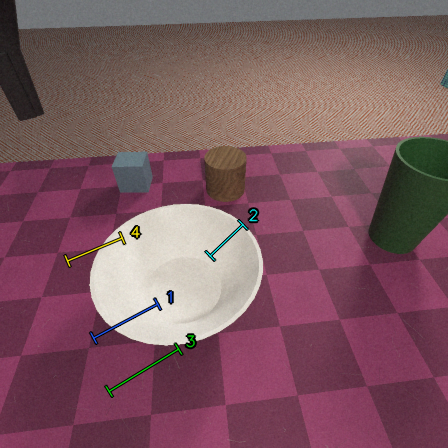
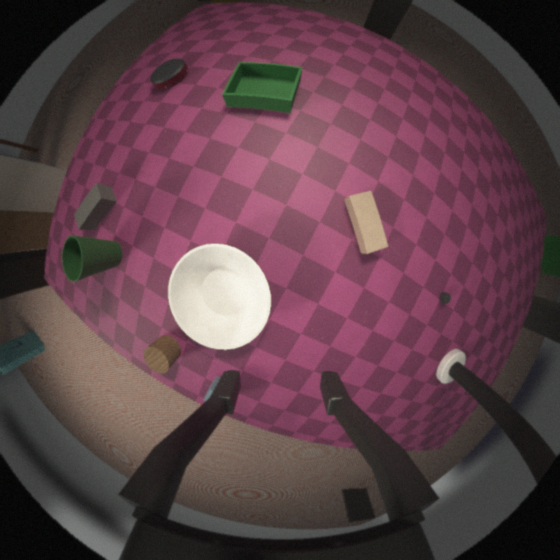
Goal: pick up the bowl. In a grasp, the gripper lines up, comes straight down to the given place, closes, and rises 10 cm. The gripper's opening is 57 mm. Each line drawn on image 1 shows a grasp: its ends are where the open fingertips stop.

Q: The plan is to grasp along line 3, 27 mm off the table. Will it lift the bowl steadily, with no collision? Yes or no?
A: No
